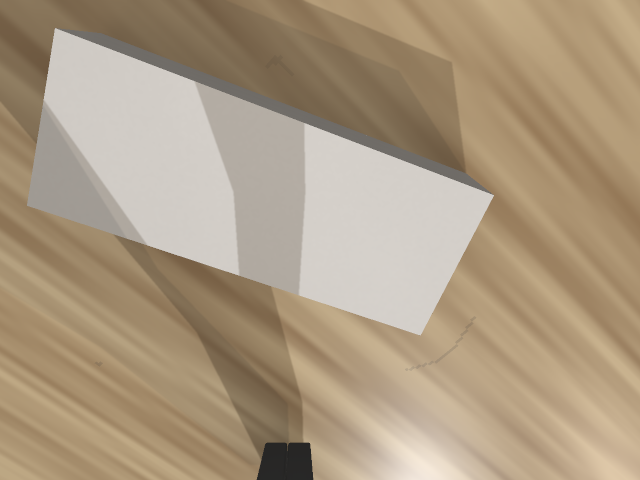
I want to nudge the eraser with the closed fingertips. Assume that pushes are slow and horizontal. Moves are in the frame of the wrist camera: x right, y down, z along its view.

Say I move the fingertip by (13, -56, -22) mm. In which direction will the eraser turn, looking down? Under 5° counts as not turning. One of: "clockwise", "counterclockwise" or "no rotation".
counterclockwise
